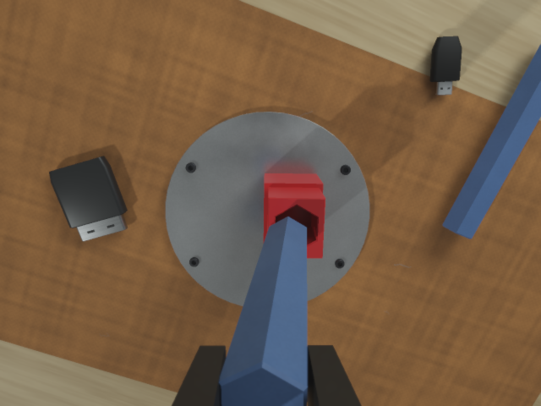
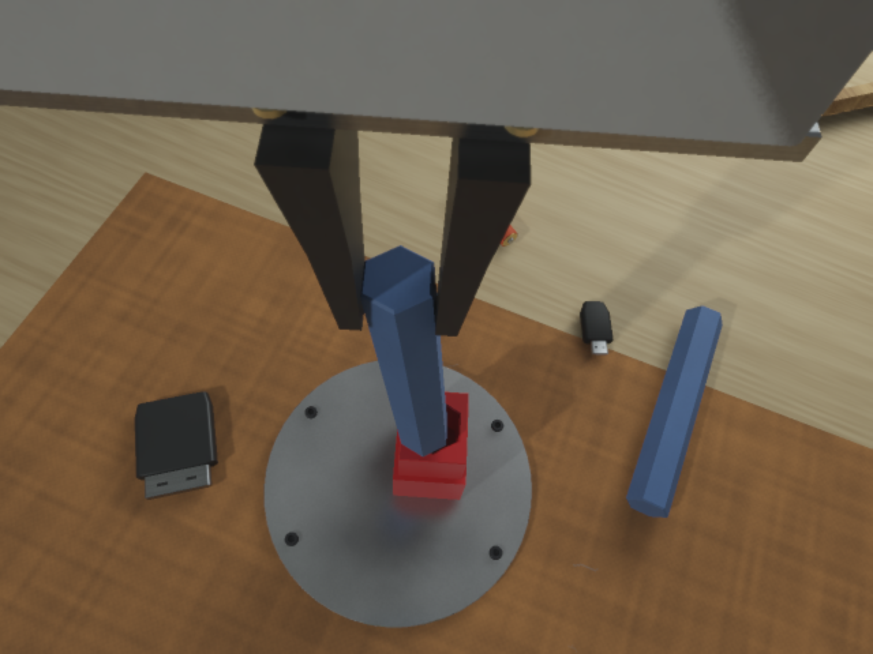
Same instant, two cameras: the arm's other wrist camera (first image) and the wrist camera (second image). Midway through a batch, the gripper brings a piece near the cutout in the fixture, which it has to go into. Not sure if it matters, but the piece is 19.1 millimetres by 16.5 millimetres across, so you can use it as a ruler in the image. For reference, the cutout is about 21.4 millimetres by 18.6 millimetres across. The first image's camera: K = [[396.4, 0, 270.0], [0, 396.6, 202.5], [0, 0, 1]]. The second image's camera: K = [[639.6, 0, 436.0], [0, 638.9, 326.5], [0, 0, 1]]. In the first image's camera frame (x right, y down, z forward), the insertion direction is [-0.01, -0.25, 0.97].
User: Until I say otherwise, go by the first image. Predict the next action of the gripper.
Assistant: Tilt the piece's rear end 5° right and 3° away from the camera, pivoting on its tip. Shift the piece 4 mm right and 3 mm towards the camera. Then guide it straight in.
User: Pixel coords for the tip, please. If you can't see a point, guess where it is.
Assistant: (287, 236)
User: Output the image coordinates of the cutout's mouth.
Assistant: (296, 228)
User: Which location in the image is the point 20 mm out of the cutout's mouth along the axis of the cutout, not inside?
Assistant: (299, 244)
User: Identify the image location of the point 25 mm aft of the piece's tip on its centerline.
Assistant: (284, 256)
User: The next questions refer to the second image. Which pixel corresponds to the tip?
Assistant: (424, 432)
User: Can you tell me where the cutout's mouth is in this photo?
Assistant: (434, 425)
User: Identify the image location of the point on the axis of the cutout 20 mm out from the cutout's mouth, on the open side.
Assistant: (437, 407)
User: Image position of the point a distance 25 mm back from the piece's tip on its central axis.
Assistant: (420, 407)
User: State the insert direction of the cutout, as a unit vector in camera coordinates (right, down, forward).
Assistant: [-0.05, 0.46, 0.89]
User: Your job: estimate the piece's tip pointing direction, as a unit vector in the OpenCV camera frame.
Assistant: [0.04, 0.48, 0.88]
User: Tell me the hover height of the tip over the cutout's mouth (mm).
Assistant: 1
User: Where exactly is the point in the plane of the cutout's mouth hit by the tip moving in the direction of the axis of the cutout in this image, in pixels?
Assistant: (424, 433)
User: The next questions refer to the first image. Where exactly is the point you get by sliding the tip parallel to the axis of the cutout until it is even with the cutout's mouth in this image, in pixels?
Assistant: (287, 236)
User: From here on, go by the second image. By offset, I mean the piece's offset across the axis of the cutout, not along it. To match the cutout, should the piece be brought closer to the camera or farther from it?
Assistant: Farther
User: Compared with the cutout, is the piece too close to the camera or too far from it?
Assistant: Too close
